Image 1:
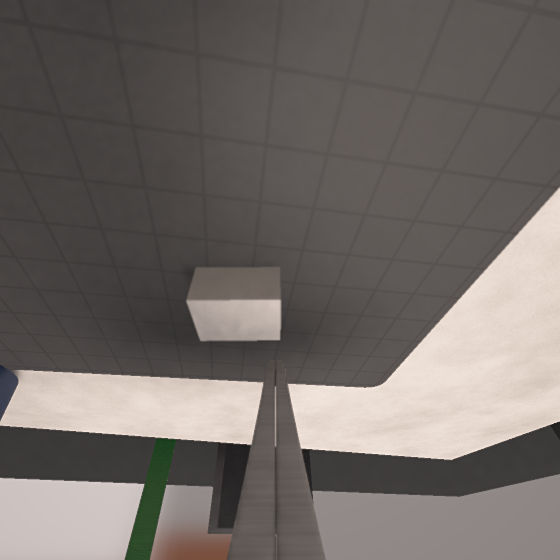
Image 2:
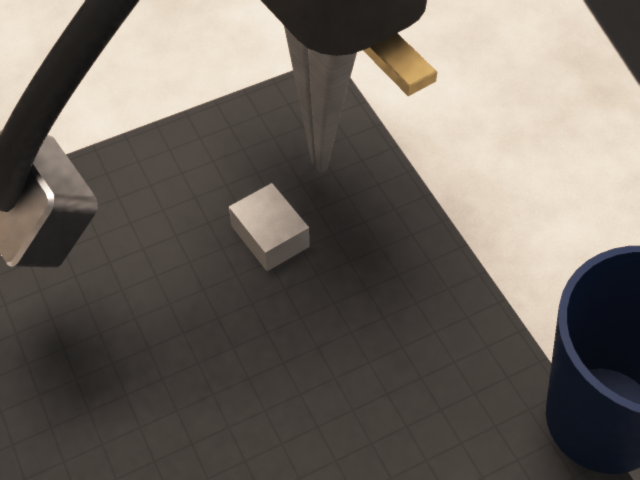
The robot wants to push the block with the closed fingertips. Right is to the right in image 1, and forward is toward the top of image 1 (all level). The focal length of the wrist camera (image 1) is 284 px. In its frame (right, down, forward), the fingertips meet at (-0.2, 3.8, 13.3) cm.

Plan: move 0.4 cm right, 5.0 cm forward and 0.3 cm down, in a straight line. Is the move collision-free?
No
